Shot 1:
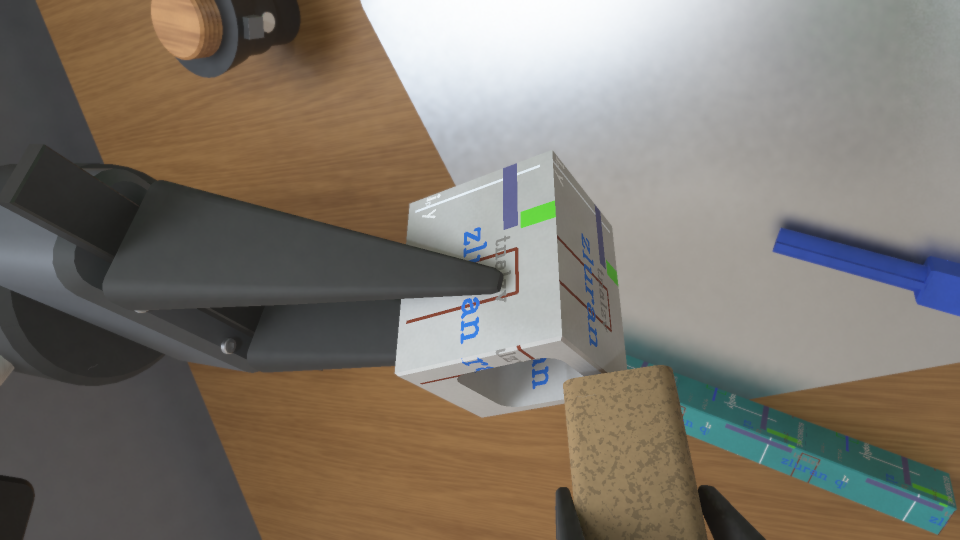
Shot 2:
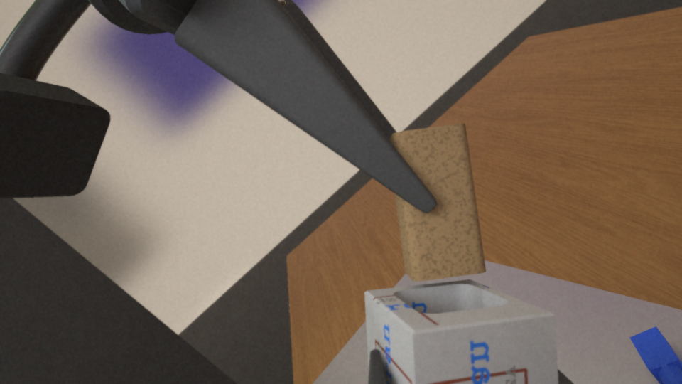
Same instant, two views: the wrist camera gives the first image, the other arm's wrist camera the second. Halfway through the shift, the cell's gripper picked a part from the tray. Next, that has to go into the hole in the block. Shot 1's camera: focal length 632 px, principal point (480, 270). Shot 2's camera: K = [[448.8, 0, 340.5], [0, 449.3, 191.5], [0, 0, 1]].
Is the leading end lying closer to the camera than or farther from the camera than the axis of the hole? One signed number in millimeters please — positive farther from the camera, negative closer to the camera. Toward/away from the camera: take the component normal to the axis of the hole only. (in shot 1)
-0.5

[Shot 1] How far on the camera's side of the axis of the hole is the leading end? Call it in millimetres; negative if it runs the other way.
0.5
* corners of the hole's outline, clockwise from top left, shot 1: (448, 377), (554, 354), (604, 392), (507, 409)
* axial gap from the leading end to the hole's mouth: 2.8 mm

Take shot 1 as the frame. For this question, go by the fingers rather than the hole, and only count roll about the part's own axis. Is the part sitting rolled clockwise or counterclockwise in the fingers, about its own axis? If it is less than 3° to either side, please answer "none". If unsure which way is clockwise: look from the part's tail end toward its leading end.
counterclockwise

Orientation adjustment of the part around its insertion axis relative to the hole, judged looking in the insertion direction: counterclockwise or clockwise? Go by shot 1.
counterclockwise

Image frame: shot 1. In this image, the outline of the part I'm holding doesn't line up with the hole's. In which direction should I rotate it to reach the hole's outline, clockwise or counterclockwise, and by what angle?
Counterclockwise, 13°.
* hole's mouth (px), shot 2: (447, 297)
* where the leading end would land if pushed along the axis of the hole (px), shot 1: (621, 380)

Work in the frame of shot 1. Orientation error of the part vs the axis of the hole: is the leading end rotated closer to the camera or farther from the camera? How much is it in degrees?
farther, 5°
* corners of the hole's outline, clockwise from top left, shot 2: (389, 291), (467, 282), (516, 303), (422, 315)
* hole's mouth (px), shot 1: (528, 384)
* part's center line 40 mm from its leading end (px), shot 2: (425, 144)
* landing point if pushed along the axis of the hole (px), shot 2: (443, 280)
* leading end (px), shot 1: (622, 393)
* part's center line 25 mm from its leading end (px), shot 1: (641, 518)

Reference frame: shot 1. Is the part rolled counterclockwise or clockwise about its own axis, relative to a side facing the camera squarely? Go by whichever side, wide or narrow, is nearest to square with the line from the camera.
counterclockwise
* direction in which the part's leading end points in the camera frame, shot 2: [0.13, 0.99, -0.03]
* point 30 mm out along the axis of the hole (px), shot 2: (442, 185)
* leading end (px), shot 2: (443, 271)

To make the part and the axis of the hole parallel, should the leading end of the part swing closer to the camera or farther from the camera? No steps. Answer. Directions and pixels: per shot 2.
farther
